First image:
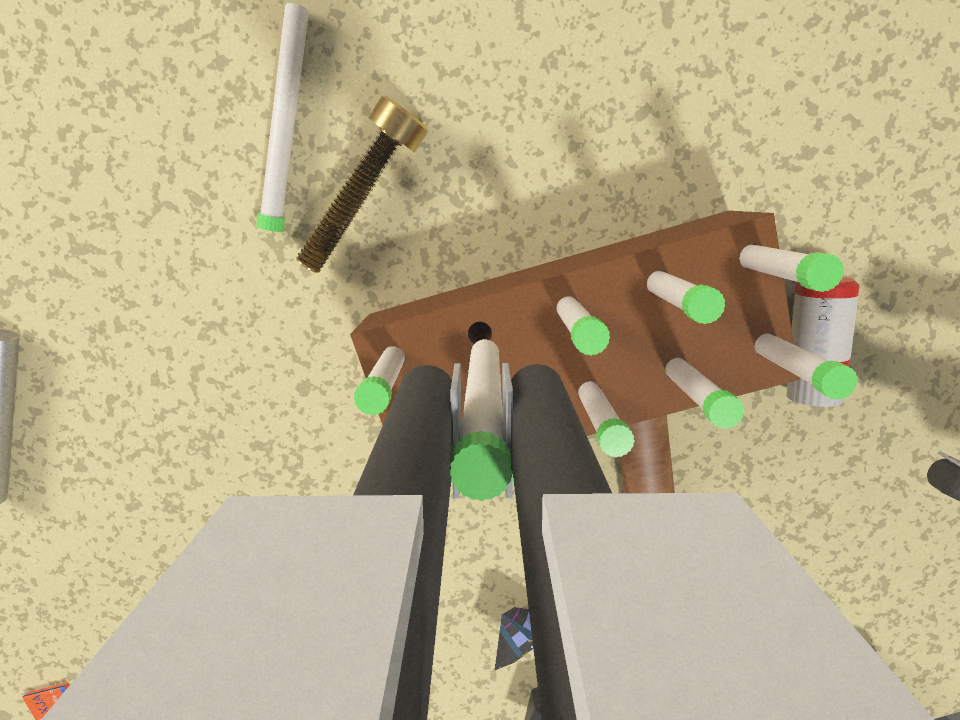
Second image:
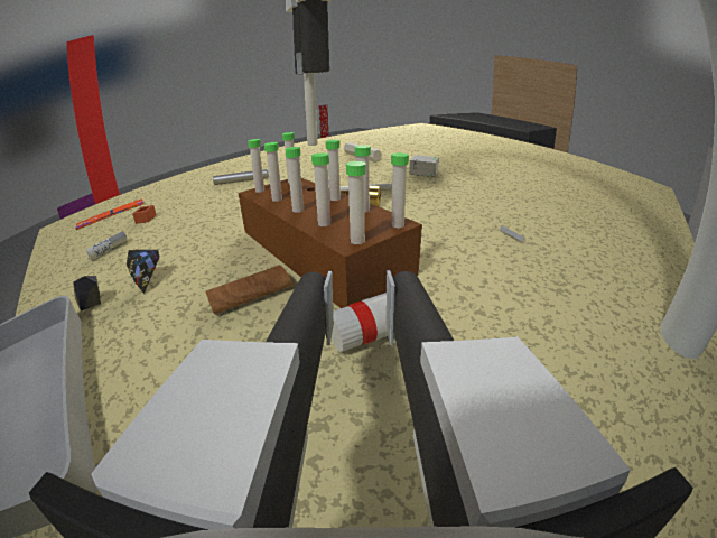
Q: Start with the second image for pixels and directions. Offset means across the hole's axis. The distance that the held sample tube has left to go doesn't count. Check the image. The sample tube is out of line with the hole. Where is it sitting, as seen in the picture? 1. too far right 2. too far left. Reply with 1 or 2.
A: 1

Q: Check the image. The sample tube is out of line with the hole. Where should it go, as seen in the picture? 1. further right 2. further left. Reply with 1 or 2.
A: 2

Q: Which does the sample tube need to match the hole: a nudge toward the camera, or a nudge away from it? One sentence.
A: It needs a nudge away from the camera.
